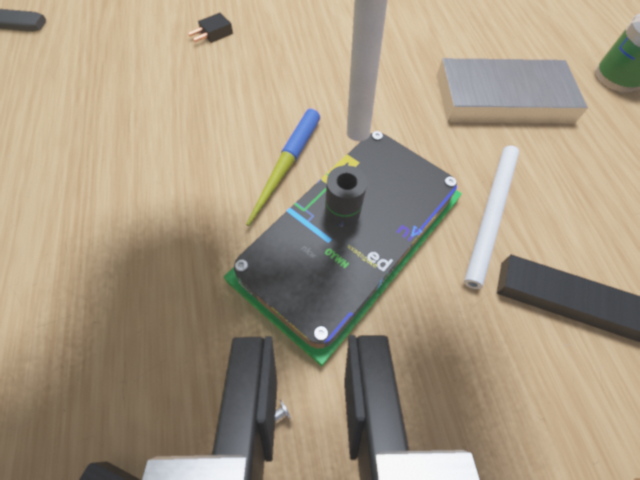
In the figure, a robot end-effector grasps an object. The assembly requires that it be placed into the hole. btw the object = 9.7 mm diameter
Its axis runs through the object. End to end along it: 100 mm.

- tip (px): (358, 132)
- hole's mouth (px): (347, 181)
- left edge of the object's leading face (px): (346, 131)
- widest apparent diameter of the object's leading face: 24 px
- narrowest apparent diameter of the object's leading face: 17 px
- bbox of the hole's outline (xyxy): [336, 172, 357, 190]
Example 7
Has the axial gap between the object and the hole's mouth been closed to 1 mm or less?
no
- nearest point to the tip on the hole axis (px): (353, 134)
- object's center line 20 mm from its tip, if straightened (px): (364, 92)
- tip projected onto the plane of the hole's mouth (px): (350, 179)
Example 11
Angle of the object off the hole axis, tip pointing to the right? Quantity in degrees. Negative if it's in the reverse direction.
+3
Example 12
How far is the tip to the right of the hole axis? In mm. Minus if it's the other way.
+1.6
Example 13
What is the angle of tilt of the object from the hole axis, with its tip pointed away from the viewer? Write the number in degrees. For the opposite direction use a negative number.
-3
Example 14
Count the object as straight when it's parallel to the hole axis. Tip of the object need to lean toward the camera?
No
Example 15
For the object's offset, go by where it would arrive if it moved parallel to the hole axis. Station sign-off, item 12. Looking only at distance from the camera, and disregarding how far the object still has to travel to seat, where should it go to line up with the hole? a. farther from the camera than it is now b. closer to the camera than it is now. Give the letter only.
b
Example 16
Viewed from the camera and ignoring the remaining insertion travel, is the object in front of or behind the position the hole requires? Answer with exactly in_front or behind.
behind
